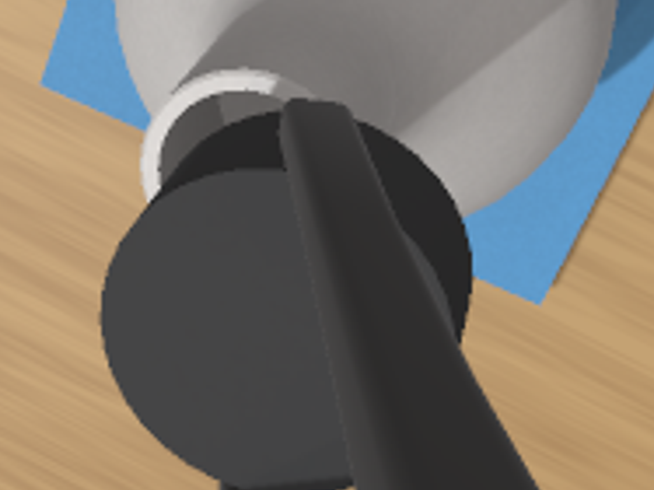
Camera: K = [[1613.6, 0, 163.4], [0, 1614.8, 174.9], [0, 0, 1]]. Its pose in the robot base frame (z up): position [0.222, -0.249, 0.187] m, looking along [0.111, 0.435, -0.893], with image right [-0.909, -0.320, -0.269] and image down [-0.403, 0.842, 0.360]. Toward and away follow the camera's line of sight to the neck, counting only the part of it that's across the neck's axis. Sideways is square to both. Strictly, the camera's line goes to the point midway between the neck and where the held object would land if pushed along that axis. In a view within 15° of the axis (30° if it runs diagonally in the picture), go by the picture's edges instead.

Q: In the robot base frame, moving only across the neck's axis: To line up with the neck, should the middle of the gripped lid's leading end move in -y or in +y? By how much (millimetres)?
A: +y, 1 mm
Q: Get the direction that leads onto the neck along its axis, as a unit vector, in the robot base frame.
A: [0.00, 0.00, -1.00]
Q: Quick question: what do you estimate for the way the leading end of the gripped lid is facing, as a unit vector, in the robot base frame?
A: [0.00, 0.02, -1.00]
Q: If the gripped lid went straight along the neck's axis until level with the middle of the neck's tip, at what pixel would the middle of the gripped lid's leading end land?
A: (336, 200)
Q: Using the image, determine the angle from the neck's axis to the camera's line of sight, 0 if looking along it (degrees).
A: 25 degrees
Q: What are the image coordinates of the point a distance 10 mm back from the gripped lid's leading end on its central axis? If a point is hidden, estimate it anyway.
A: (277, 327)
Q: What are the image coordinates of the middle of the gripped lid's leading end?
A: (307, 263)
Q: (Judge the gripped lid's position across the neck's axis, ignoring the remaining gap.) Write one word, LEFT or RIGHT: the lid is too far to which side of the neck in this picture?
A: RIGHT
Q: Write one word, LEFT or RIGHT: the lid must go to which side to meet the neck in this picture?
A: LEFT
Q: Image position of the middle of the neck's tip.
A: (246, 177)
